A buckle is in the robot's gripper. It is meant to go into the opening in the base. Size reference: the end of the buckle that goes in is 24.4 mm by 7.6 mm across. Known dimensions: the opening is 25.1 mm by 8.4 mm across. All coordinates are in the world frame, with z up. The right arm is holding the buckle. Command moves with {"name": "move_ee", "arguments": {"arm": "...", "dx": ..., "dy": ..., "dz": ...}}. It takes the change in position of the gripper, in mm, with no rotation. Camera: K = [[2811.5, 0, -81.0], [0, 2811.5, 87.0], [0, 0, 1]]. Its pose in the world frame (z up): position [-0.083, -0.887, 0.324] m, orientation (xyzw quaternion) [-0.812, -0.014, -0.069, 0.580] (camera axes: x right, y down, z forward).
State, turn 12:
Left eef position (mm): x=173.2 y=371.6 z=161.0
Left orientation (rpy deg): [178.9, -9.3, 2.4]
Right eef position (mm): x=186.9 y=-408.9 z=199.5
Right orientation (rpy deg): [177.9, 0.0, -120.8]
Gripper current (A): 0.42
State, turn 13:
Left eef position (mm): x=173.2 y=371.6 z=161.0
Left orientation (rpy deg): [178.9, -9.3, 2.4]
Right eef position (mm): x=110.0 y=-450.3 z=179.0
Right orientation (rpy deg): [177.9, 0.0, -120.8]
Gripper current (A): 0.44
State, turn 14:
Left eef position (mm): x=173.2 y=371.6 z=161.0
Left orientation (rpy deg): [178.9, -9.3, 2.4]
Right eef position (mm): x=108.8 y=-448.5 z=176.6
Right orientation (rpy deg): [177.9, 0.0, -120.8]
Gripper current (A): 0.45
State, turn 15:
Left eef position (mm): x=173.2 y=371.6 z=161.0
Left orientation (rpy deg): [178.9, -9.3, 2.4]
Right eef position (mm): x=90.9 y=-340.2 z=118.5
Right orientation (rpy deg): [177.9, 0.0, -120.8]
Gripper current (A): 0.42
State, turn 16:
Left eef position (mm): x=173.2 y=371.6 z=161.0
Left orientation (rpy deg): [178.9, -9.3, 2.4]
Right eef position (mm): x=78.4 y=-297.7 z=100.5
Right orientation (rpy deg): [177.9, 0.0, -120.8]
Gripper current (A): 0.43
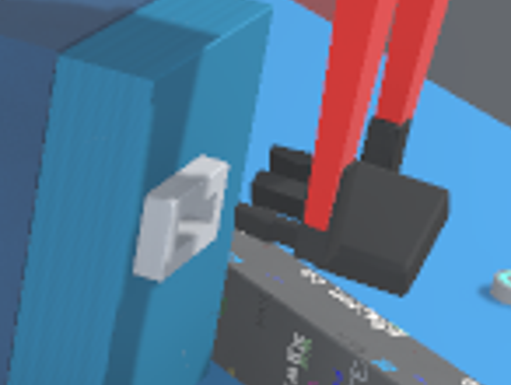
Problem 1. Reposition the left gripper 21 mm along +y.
{"name": "move_ee", "arguments": {"arm": "left", "dx": 0.0, "dy": 21.0, "dz": 0.0}}
